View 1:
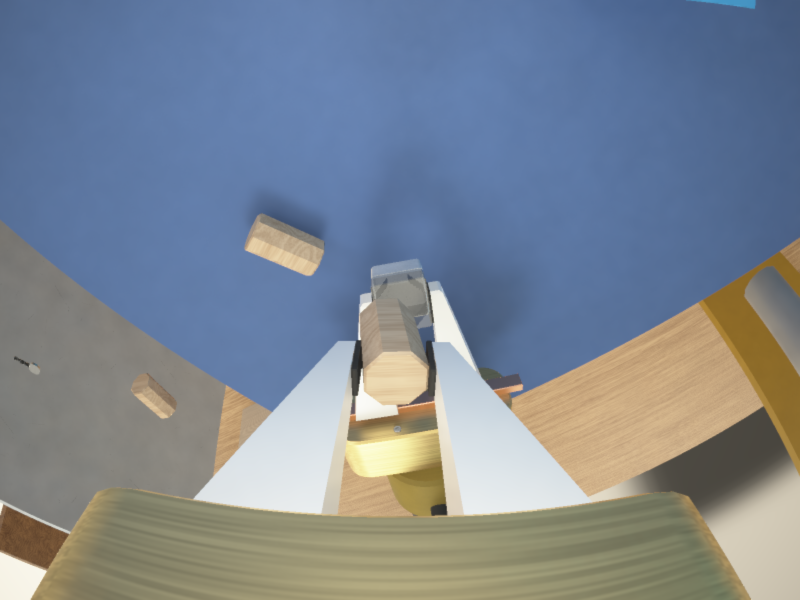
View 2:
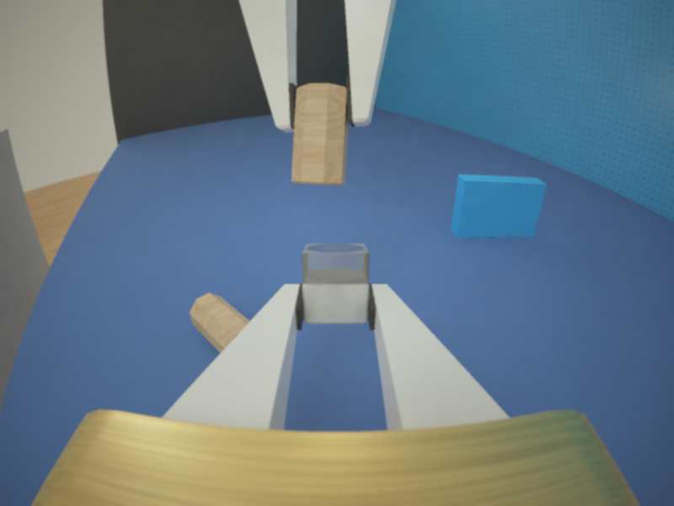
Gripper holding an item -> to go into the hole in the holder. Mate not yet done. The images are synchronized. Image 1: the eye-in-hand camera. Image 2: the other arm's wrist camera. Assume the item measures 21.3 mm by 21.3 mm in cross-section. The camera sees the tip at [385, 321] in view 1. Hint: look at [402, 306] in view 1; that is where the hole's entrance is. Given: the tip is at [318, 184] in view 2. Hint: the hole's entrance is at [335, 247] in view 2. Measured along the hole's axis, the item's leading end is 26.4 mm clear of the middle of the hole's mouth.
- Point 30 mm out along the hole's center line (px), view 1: [406, 337]
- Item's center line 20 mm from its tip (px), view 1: [390, 347]
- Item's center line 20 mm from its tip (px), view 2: [320, 137]
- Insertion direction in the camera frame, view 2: [0.00, 0.99, 0.16]
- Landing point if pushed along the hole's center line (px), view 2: [318, 245]
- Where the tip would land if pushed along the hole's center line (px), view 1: [384, 296]

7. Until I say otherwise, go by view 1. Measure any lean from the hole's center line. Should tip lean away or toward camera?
away

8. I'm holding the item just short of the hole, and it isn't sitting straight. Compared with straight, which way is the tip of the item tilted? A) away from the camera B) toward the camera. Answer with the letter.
B

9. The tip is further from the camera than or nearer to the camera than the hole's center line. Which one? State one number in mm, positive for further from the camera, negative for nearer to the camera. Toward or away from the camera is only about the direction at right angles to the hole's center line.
-6.2

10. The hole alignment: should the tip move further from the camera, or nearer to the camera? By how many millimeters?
6.2 mm further

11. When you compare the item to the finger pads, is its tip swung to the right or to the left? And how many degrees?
6° left

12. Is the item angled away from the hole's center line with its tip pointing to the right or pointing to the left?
Left
